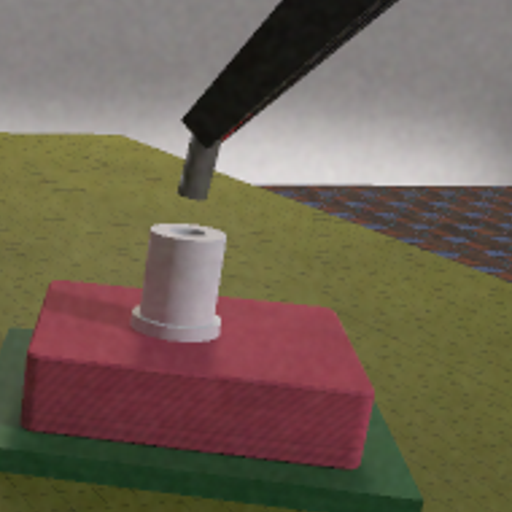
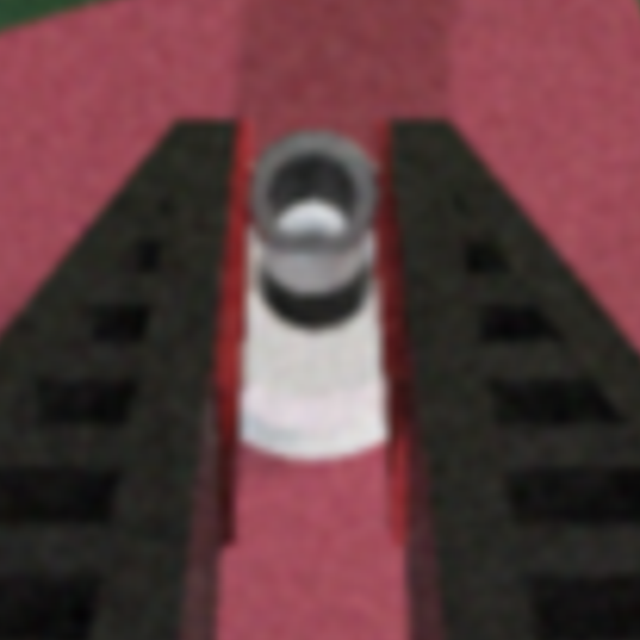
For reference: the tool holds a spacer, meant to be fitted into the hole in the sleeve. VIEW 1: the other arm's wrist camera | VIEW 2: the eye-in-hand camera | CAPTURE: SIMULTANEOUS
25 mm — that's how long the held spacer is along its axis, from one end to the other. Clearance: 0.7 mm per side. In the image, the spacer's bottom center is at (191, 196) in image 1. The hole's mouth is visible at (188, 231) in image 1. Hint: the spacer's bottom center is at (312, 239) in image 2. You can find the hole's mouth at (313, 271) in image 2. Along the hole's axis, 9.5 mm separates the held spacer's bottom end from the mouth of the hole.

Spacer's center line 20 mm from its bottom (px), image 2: (312, 204)
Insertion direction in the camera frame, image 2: [0.00, 0.21, 0.98]
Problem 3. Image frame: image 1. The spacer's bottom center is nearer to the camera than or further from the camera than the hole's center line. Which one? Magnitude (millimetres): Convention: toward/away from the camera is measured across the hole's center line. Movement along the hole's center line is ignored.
Further, 0.1 mm
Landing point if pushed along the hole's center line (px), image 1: (186, 231)
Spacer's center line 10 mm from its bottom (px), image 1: (201, 158)
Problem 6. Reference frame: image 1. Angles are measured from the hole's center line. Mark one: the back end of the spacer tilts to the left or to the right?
right
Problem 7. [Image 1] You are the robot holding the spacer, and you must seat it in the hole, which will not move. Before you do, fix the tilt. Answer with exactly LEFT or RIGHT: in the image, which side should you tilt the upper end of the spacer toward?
LEFT
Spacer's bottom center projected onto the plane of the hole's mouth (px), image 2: (313, 265)
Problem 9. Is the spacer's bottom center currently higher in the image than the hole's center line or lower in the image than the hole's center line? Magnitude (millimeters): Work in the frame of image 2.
Higher, 0.5 mm
